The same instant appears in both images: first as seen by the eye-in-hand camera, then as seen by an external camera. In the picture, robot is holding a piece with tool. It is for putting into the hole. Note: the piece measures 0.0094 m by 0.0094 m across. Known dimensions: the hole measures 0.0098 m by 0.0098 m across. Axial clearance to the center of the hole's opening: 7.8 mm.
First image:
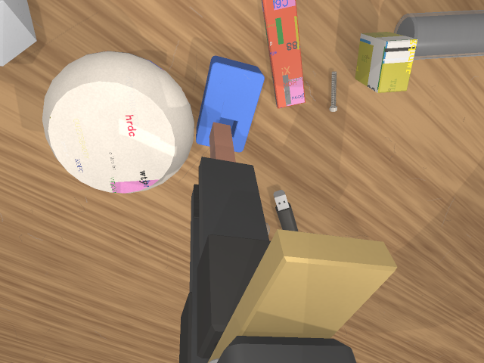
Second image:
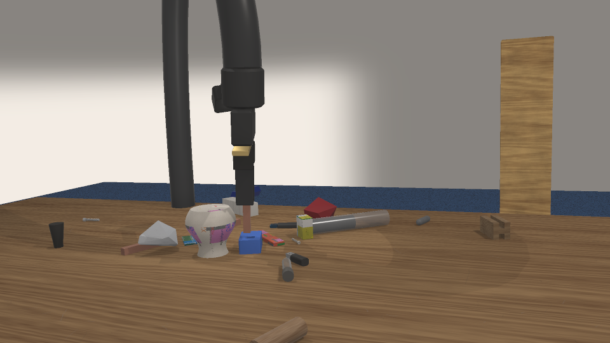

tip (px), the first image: [219, 131]
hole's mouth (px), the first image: [227, 127]
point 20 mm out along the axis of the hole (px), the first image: [229, 142]
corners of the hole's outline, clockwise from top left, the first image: [220, 117], [237, 121], [233, 137], [216, 133]
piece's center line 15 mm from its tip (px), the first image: [221, 146]
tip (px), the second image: [247, 231]
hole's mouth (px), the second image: [250, 237]
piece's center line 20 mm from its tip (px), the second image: [246, 217]
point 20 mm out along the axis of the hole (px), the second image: [250, 222]
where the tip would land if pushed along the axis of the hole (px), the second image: [247, 237]
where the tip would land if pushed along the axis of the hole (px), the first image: [219, 125]
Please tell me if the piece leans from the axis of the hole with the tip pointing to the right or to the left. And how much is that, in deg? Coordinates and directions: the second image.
2° left
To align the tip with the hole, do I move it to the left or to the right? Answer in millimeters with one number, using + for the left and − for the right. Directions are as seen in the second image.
-4.6
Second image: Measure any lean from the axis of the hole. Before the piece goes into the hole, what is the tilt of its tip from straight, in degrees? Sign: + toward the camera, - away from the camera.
-9°
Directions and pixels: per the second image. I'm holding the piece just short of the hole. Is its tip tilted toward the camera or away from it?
Away from the camera.
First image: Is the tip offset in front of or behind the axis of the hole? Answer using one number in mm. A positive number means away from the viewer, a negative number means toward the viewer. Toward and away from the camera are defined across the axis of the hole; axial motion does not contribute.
-1.8
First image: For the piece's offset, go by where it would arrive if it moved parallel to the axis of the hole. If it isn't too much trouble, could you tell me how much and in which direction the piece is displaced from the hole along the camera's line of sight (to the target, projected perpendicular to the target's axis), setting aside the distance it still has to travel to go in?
1.8 mm toward the camera
